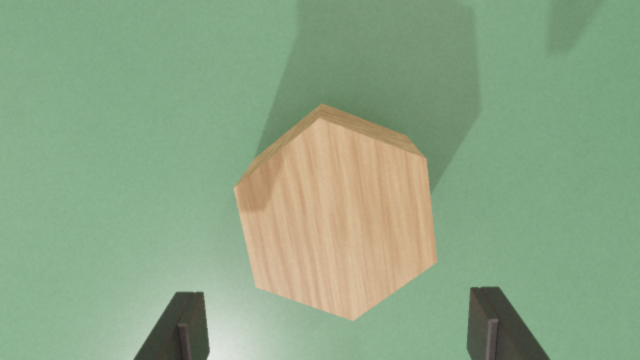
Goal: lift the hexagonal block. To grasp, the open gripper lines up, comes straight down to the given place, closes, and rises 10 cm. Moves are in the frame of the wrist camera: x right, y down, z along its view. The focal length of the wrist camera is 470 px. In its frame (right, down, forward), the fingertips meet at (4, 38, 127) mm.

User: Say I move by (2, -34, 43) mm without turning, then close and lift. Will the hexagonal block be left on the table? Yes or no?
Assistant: No
